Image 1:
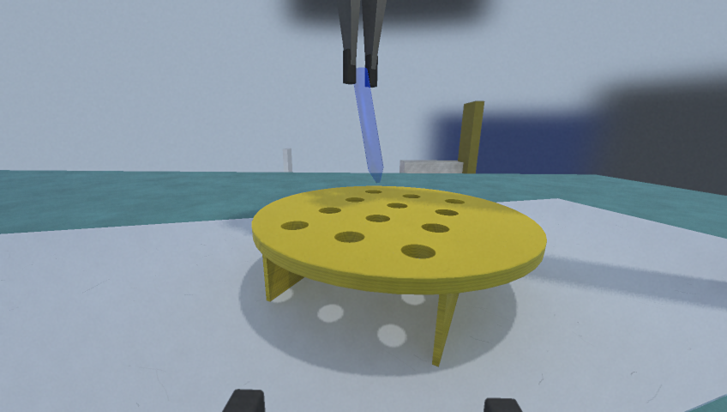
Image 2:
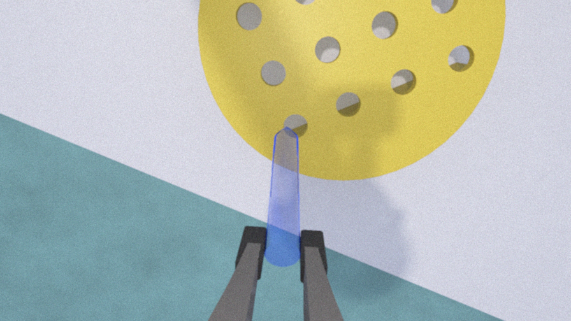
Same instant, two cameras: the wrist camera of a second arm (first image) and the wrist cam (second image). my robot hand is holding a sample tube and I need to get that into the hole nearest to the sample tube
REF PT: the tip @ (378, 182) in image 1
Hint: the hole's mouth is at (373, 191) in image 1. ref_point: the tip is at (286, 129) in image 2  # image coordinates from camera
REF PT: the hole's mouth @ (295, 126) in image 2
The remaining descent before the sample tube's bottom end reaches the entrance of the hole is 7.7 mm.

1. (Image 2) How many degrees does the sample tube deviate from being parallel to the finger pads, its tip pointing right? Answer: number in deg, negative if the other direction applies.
-1

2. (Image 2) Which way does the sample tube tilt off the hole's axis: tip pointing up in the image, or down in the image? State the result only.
up

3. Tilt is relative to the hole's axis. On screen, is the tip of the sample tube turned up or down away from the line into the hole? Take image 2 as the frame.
up
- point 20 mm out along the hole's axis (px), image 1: (374, 169)
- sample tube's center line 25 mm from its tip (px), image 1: (373, 155)
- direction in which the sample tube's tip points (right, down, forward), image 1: [0.17, 0.98, 0.05]
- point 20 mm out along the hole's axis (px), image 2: (295, 133)
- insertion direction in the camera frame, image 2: [0.03, -0.31, 0.95]
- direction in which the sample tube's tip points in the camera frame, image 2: [0.02, -0.56, 0.83]
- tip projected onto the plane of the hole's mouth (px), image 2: (286, 126)
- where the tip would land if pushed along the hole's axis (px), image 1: (377, 191)

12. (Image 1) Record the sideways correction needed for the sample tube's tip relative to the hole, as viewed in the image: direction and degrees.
Left, 11°
